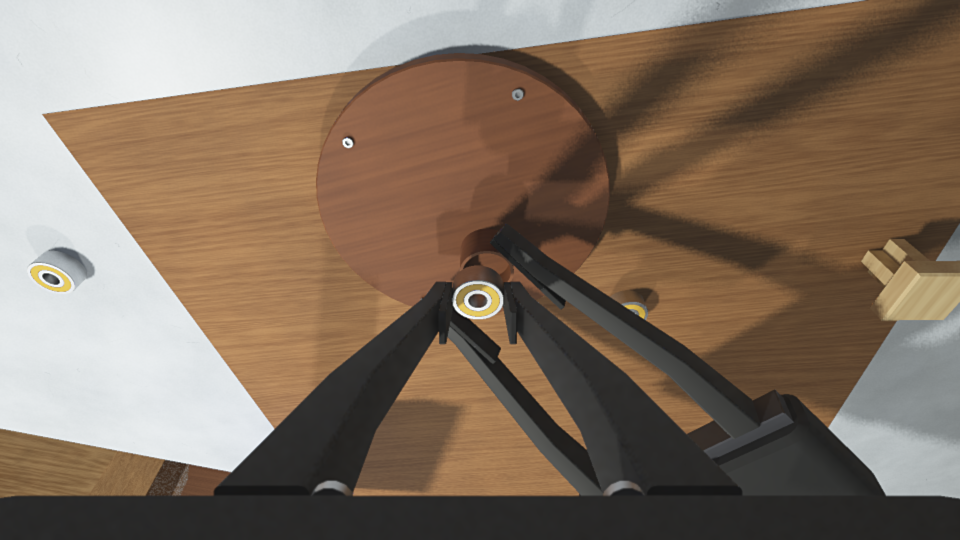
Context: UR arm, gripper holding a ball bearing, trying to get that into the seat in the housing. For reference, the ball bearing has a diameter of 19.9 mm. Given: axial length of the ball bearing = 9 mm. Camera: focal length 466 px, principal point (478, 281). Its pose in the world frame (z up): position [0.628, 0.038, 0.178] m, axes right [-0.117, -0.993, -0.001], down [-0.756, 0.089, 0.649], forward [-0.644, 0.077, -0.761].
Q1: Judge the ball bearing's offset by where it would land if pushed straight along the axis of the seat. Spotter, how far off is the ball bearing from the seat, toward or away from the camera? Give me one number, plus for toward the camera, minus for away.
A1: +5.5 mm
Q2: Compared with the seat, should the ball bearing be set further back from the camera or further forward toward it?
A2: Further back
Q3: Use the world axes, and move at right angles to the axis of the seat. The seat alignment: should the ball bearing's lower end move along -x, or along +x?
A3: -x
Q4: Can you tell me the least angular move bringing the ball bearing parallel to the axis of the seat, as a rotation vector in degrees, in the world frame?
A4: [1, -1, 0]
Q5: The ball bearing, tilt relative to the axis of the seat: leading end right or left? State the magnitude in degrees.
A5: 1° right
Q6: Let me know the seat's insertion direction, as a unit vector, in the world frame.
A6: [0.00, 0.00, -1.00]
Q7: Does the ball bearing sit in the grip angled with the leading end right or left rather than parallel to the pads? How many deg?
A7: 1° right
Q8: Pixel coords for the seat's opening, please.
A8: (486, 272)
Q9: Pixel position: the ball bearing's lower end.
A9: (478, 285)
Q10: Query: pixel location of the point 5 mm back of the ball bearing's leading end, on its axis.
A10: (478, 293)
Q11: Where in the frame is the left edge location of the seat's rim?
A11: (462, 273)
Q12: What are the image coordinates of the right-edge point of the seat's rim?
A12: (510, 272)
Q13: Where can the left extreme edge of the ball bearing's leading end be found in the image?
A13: (453, 285)
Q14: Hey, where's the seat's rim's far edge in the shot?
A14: (486, 290)
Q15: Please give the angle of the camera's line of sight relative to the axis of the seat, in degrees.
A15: 39
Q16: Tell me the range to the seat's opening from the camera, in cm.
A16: 19.9 cm
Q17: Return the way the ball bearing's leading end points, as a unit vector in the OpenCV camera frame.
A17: [0.01, -0.64, 0.77]
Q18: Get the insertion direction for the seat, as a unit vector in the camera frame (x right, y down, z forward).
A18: [0.00, -0.65, 0.76]
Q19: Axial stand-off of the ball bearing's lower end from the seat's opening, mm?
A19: 14.5 mm
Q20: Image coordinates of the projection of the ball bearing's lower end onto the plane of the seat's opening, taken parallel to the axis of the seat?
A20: (478, 262)
